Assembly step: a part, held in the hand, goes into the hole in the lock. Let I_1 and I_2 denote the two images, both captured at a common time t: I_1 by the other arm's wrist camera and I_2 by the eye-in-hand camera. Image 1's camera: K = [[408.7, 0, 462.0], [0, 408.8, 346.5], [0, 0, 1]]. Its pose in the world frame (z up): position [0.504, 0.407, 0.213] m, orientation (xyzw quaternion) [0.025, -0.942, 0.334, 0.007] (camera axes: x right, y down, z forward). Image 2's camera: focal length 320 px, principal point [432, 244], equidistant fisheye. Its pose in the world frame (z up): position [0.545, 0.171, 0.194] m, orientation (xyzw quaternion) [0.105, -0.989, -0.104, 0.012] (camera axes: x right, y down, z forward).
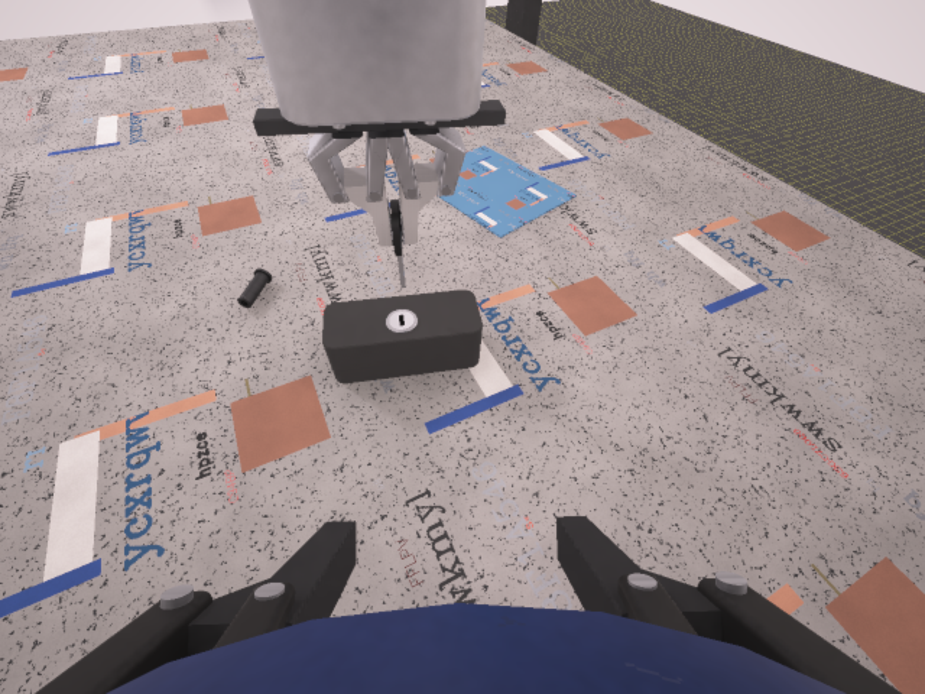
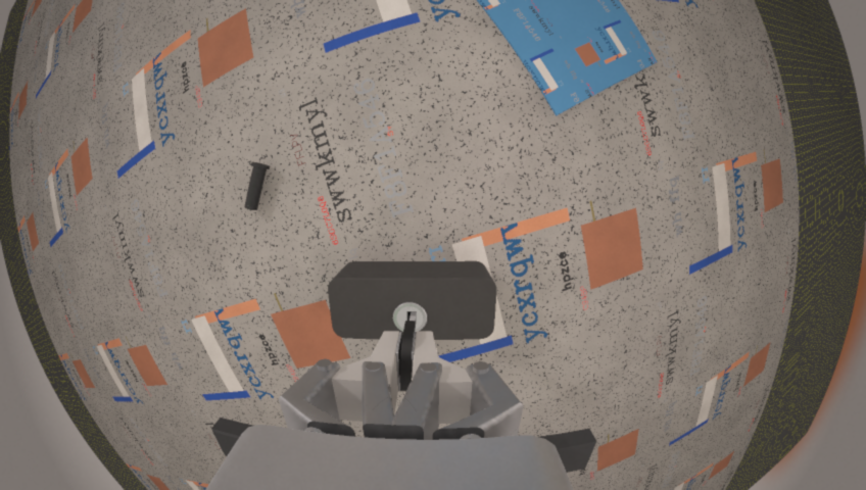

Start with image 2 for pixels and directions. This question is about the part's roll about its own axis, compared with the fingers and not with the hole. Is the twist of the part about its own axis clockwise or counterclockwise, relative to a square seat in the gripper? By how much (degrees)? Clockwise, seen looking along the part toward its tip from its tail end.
Clockwise, 3°
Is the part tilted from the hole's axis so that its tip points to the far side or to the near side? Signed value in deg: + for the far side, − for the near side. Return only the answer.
0
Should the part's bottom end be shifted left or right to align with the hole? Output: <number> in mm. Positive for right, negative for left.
-2
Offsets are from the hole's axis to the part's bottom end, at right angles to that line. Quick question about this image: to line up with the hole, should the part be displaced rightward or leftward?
It should be displaced leftward.
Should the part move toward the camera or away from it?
away
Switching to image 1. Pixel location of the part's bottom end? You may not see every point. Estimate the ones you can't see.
[403, 285]
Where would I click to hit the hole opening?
[401, 320]
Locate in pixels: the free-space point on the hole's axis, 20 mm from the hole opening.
[398, 295]
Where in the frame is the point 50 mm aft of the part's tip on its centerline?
[394, 207]
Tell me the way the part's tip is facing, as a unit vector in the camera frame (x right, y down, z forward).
[-0.03, 0.63, 0.78]
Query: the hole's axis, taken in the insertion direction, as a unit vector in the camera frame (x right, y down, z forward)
[-0.03, 0.63, 0.78]
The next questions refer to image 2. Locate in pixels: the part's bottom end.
[413, 313]
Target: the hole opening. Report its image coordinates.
[409, 318]
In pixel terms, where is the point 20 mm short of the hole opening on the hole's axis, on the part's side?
[407, 335]
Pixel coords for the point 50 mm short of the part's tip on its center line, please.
[405, 373]
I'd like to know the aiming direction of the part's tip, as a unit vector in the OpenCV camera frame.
[0.00, -0.21, 0.98]
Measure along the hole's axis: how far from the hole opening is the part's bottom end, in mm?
17 mm
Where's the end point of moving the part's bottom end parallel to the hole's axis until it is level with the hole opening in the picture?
[415, 300]
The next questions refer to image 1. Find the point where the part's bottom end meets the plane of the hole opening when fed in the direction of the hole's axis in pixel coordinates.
[405, 306]
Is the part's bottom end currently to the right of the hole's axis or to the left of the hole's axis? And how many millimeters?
Right, 3 mm
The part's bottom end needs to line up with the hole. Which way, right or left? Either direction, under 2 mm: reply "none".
Left
